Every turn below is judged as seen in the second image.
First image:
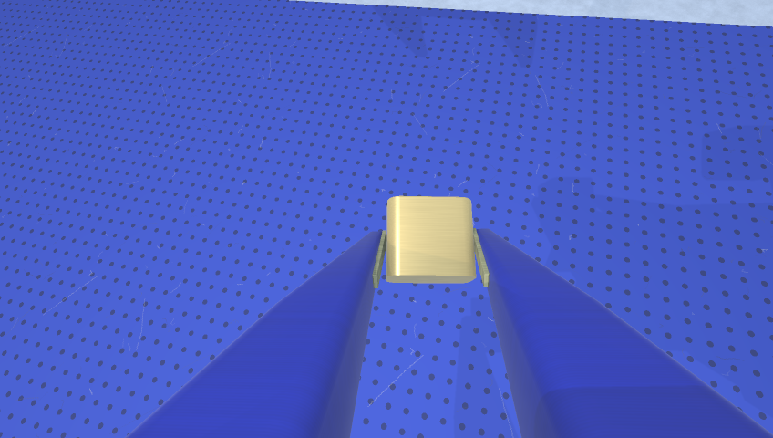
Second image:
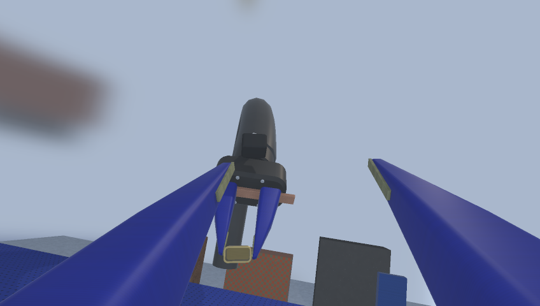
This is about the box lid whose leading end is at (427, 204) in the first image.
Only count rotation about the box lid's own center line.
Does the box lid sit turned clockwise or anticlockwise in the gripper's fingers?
Anticlockwise
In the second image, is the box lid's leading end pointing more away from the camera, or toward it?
Toward
